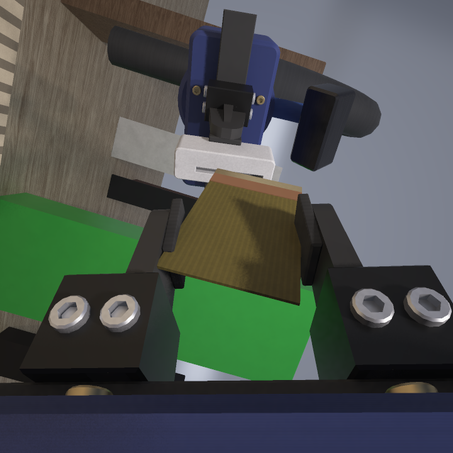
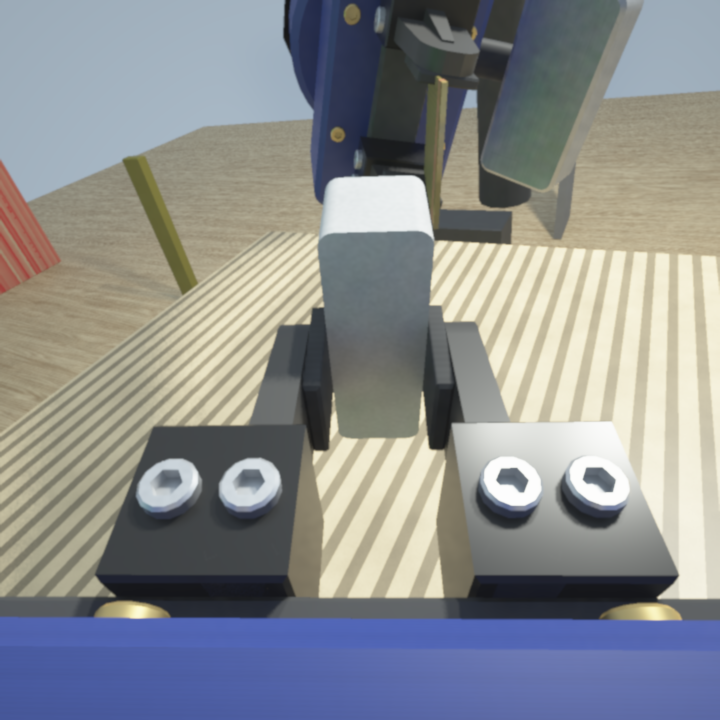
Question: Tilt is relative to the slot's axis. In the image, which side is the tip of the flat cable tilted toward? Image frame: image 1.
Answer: Right
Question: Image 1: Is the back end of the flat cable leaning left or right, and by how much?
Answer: Left, 10.9°
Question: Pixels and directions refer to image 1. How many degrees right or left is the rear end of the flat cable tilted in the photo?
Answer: 10.9° left.
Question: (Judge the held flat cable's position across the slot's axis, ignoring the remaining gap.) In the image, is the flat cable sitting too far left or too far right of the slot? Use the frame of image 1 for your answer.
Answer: Right
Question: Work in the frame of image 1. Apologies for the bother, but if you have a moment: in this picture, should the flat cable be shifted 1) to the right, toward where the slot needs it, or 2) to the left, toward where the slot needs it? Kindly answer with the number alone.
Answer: 2
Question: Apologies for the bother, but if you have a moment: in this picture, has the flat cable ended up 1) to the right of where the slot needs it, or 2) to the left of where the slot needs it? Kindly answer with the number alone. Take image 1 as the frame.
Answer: 1
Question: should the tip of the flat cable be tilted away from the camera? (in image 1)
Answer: no
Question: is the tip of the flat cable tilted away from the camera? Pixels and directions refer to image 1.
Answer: yes
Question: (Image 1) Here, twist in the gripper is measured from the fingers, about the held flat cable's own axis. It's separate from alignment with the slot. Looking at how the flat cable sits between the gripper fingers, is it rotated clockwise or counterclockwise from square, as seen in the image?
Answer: Clockwise
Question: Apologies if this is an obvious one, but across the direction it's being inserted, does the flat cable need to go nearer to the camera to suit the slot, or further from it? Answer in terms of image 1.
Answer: further
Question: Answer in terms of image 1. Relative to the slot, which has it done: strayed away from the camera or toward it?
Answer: toward
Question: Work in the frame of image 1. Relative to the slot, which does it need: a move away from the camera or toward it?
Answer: away
